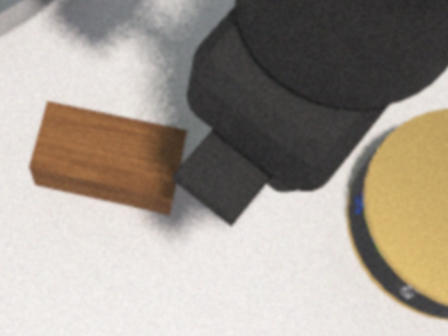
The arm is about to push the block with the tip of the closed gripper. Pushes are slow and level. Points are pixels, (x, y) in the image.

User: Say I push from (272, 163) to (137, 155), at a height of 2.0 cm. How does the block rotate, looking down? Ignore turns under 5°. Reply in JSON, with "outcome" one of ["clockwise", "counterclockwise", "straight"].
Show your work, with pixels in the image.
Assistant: In the image, it goes mostly left.
The center of mass is at (109, 158). Projected to the push's height, it's at (108, 154).
The push's line passes through the center of mass.
Pushing left, through the center of mass, slides it with almost no turn.
Answer: {"outcome": "straight"}
